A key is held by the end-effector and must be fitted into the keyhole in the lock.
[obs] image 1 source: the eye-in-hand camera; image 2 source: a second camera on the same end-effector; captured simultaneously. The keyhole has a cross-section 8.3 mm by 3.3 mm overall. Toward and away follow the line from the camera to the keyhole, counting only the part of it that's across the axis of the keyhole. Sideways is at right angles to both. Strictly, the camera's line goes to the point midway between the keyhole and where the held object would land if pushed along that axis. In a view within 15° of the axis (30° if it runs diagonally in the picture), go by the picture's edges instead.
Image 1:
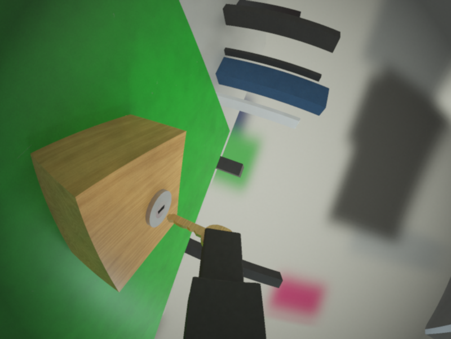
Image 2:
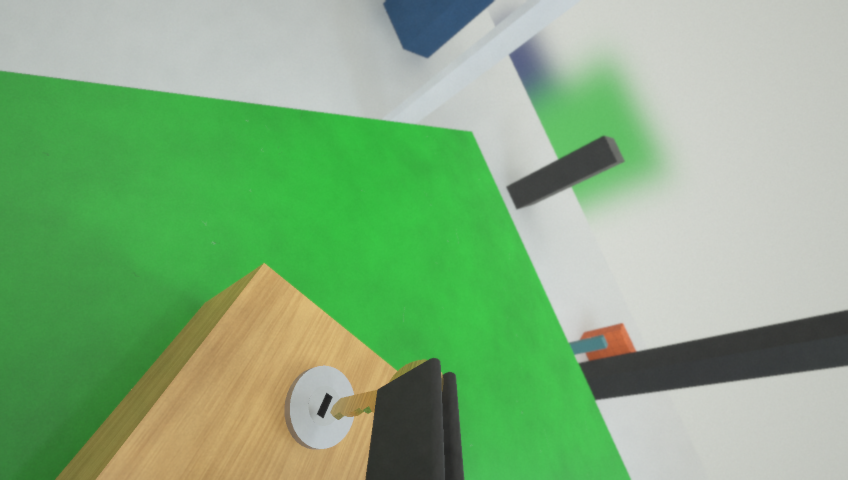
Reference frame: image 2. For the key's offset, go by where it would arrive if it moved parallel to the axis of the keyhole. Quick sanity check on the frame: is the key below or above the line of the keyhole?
Below
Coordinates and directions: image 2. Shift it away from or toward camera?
Away
